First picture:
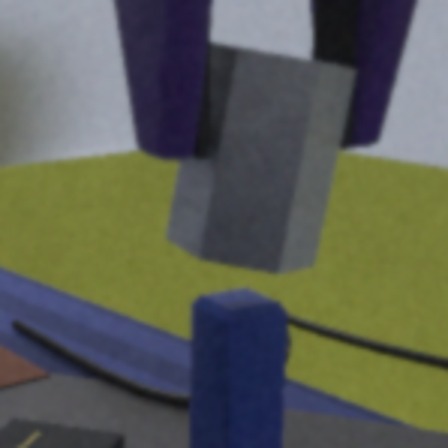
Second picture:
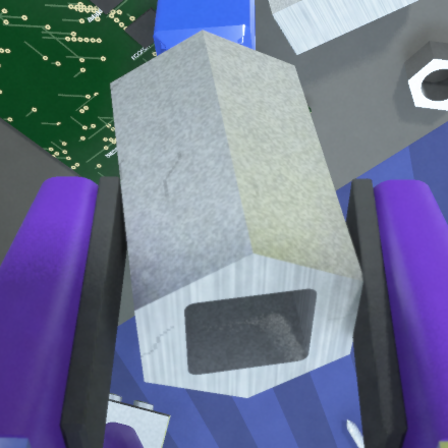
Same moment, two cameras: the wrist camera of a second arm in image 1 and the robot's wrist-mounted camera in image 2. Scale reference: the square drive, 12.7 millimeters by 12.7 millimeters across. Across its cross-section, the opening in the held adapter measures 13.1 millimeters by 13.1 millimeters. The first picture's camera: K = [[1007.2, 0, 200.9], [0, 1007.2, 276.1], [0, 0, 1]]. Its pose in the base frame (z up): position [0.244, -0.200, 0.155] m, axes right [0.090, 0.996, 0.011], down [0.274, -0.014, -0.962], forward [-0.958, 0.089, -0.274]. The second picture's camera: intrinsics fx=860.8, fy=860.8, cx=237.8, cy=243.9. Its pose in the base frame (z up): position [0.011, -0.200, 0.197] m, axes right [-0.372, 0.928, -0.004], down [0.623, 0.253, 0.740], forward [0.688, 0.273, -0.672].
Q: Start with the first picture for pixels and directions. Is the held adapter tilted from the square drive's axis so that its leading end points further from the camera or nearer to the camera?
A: Nearer

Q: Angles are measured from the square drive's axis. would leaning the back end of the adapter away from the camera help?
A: no

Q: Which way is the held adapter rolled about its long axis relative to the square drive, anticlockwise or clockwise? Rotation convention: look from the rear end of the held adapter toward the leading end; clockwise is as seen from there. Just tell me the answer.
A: Clockwise

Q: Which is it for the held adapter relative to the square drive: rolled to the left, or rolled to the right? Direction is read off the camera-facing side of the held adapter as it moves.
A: Left

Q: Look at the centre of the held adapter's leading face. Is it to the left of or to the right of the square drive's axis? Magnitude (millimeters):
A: 0 mm

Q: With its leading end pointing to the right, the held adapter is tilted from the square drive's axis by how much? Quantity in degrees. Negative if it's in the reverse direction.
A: -10
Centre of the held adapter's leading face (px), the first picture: (239, 253)
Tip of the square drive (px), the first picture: (239, 298)
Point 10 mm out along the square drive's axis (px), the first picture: (240, 242)
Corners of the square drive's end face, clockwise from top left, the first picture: (197, 294), (247, 286), (281, 301), (230, 310)
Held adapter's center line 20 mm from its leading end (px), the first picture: (262, 138)
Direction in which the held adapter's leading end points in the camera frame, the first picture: [-0.18, 0.96, 0.23]
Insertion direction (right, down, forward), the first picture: [-0.01, 0.96, 0.27]
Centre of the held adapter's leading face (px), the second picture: (204, 113)
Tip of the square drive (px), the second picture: (206, 75)
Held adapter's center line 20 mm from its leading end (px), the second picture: (228, 231)
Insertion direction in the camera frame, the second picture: [0.00, -0.74, 0.67]
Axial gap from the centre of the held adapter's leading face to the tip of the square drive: 8 mm
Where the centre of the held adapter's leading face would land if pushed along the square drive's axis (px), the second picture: (206, 75)
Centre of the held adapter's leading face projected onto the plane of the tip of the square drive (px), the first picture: (238, 298)

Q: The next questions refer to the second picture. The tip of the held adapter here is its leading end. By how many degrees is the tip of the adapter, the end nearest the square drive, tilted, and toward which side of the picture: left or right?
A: 10° to the left
